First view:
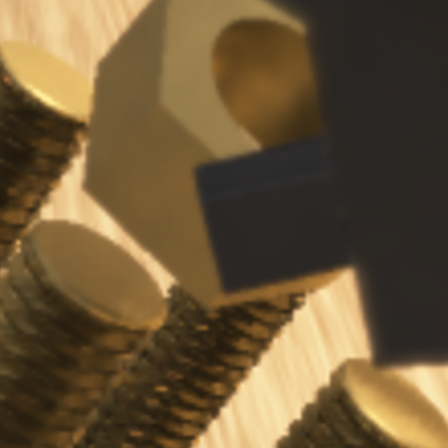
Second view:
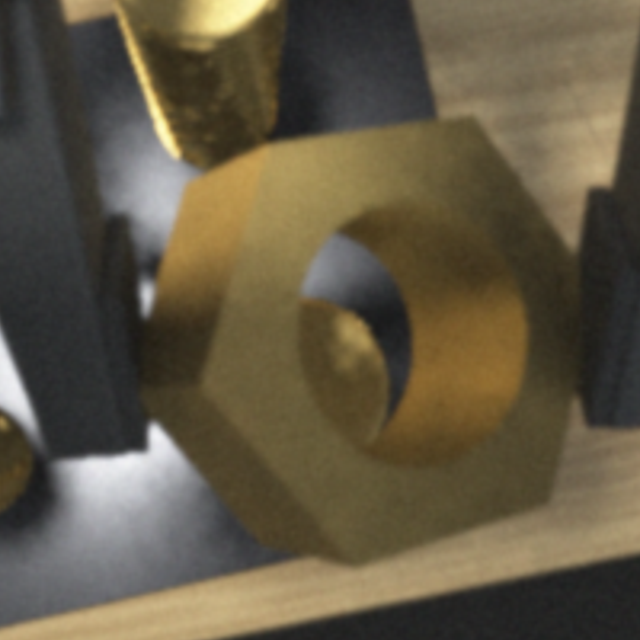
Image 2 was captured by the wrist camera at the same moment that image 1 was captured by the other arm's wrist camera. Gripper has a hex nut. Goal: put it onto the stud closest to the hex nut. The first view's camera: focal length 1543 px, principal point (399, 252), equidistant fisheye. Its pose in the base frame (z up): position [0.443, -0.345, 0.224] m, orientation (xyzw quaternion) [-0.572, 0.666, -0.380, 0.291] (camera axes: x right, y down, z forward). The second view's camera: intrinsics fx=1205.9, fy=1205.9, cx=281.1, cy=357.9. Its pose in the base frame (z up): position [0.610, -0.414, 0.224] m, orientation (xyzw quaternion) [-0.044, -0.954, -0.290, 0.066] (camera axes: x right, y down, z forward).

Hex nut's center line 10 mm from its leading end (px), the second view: (371, 338)
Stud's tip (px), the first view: (101, 268)
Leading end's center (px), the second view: (315, 344)

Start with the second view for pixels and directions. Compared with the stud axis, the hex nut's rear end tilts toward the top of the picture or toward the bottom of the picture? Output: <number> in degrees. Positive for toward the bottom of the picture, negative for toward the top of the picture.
-1
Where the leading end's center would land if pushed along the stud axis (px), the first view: (130, 289)

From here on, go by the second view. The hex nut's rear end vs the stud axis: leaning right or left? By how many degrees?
25° right

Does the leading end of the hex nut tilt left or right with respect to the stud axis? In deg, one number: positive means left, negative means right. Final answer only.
25
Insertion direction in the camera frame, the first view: [-0.59, 0.75, 0.28]
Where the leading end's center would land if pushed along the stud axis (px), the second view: (306, 350)
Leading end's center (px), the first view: (209, 178)
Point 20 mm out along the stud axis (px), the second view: (305, 389)

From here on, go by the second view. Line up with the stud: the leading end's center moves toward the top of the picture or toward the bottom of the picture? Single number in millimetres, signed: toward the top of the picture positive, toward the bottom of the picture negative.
-4.0

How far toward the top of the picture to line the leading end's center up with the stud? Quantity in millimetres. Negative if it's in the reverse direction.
-4.0
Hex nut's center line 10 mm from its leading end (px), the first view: (257, 130)
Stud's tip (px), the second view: (296, 389)
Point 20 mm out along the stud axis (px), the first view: (194, 137)
